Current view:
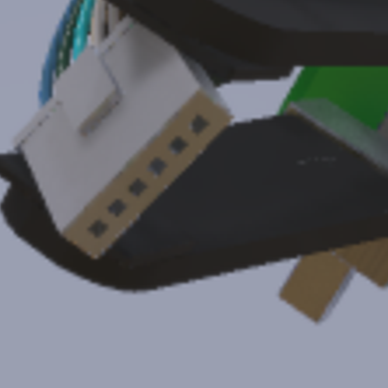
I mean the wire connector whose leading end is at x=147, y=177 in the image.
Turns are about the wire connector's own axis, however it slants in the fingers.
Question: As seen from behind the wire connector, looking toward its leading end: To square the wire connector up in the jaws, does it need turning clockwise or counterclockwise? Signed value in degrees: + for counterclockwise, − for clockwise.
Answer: -17
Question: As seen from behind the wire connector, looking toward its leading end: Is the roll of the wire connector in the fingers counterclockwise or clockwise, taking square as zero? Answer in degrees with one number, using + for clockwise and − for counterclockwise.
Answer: -17
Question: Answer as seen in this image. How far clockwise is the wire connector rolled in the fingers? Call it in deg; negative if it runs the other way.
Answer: 17
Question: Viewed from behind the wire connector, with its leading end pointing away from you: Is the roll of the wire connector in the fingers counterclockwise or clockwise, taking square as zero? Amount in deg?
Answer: Counterclockwise, 17°
